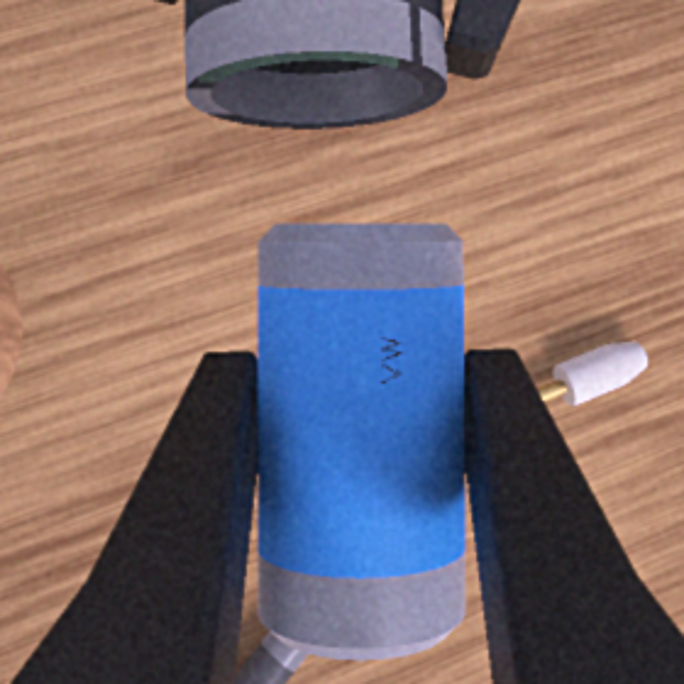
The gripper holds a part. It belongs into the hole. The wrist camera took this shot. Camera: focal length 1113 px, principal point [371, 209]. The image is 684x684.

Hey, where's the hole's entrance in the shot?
[317, 94]

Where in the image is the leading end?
[360, 223]

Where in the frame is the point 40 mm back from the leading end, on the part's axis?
[361, 564]

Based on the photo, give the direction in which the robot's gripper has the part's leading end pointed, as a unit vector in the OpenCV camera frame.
[0.00, -1.00, 0.02]

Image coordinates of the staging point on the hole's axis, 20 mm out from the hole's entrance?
[322, 254]

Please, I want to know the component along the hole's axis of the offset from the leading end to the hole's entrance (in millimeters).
16.9 mm

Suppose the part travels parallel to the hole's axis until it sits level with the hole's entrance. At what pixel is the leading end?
[355, 86]

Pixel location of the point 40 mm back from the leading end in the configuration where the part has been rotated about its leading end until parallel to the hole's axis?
[374, 577]

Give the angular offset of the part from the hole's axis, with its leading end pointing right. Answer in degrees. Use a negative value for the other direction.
+2

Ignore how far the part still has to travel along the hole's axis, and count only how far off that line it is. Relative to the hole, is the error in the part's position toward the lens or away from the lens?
Toward the lens

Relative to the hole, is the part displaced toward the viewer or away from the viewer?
Toward the viewer

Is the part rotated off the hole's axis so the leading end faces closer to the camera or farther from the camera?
Closer
